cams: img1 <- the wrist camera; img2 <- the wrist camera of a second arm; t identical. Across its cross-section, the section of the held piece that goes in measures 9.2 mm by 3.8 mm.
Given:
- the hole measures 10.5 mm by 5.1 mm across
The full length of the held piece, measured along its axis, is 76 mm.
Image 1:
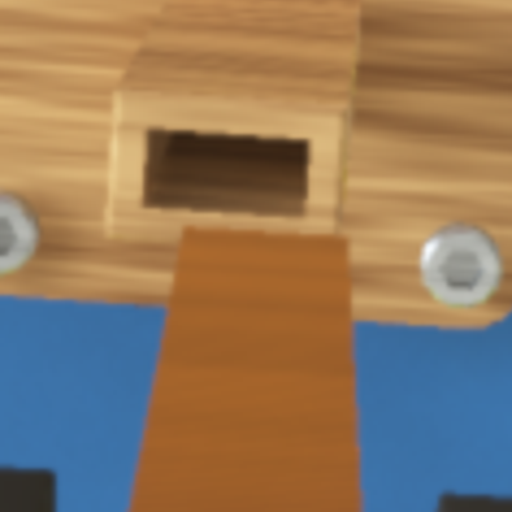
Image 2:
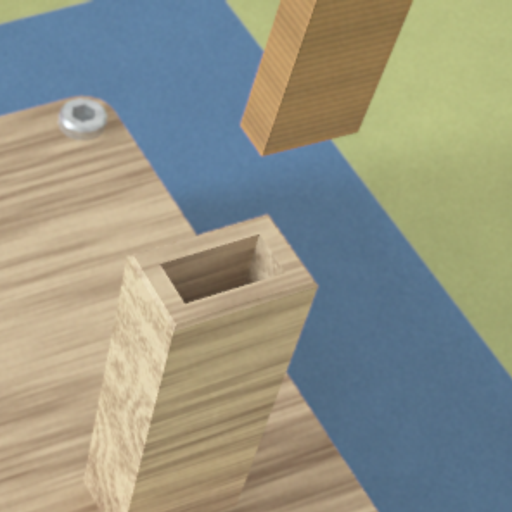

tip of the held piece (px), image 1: (263, 265)
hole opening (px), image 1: (226, 173)
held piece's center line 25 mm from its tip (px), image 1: (250, 453)
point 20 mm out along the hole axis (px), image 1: (194, 275)
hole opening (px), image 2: (222, 268)
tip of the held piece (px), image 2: (299, 129)
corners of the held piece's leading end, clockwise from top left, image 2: (240, 125), (335, 102), (358, 132), (261, 156)
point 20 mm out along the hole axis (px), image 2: (268, 106)
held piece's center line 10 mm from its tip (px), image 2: (334, 33)
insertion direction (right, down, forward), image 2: [-0.02, 0.54, 0.84]
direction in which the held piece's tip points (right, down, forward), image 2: [-0.07, 0.55, 0.83]
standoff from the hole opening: 16.6 mm
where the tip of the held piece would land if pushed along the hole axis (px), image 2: (258, 260)
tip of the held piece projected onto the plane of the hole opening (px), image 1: (281, 182)
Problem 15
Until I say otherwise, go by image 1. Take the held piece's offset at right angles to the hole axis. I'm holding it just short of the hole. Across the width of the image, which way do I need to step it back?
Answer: To the left.
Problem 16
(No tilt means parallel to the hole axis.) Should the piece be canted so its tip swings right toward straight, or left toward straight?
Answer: Right
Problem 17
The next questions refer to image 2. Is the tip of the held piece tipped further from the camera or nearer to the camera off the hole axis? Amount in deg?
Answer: nearer, 1 degree
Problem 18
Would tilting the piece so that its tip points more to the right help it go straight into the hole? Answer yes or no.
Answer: yes
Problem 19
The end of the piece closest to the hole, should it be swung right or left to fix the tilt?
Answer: It should be swung right.
